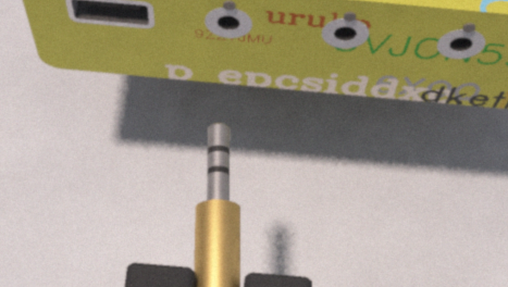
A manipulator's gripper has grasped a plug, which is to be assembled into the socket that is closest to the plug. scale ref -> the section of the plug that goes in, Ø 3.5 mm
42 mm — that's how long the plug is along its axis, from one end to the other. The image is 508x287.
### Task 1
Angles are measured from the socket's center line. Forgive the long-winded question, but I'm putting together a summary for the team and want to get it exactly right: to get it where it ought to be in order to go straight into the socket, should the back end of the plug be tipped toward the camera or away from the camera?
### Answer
Toward
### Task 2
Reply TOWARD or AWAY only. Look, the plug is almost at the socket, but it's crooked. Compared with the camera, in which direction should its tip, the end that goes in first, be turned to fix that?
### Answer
AWAY
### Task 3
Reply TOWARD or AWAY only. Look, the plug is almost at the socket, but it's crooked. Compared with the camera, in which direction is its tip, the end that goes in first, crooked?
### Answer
TOWARD
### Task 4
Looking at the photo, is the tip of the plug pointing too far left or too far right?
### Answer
It's pointing too far left.
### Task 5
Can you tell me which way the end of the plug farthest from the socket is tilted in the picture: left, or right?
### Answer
Right
